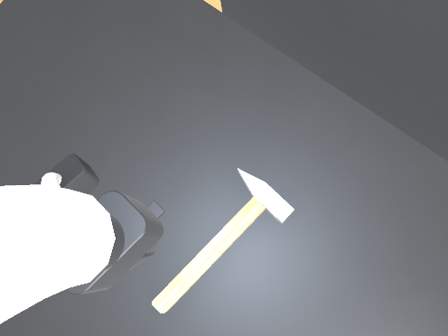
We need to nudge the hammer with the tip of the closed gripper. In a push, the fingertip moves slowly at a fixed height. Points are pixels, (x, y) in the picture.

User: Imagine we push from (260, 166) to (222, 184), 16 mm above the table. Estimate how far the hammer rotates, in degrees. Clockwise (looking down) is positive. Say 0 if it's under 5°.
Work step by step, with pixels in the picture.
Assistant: In the picture, it goes mostly left.
The center of mass is at (260, 204).
The push's line passes above the center of mass.
Pushing left, above the center of mass, turns it counterclockwise.
Answer: -31
